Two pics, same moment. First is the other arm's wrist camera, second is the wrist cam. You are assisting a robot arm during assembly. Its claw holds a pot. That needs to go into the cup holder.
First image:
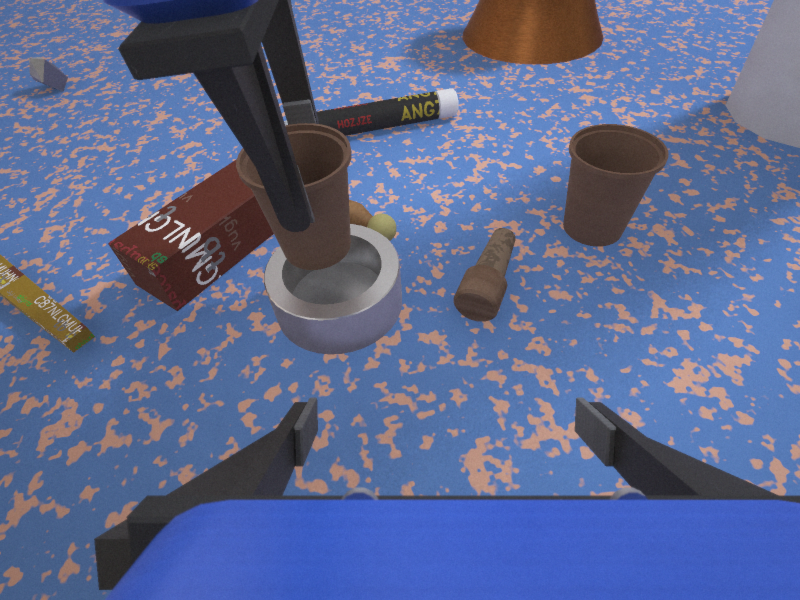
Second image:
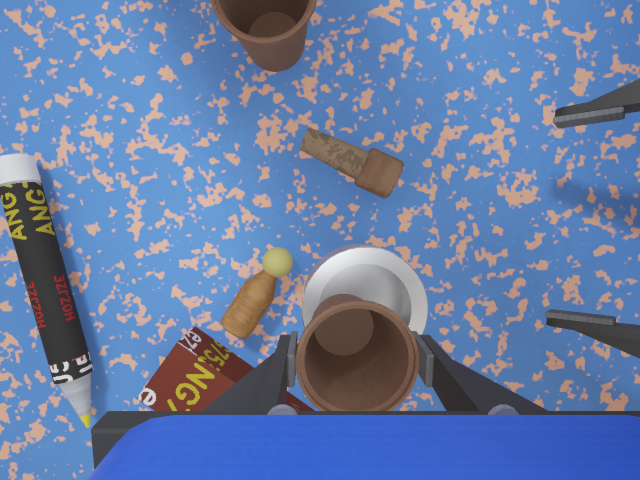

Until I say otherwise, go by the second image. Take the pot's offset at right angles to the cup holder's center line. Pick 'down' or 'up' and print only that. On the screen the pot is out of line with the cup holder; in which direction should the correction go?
up
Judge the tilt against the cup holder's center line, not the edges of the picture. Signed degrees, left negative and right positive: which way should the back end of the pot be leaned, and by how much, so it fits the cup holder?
-2°
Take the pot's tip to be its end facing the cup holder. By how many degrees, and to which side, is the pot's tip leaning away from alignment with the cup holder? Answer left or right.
2 degrees, left
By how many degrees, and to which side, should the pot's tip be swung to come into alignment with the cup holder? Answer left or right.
2 degrees, right
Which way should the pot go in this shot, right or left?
It should go right.
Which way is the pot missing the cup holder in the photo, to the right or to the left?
It's missing it to the left.
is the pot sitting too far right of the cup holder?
no
